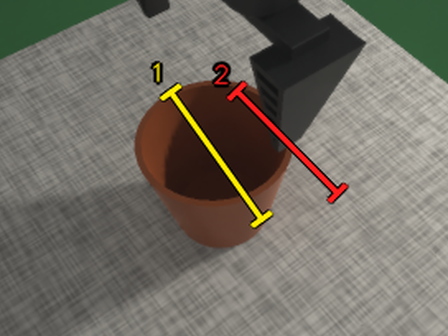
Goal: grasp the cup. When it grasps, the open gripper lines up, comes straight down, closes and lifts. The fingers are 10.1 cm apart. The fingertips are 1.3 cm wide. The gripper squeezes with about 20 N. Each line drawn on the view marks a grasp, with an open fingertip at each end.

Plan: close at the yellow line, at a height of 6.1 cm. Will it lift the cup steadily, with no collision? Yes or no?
Yes
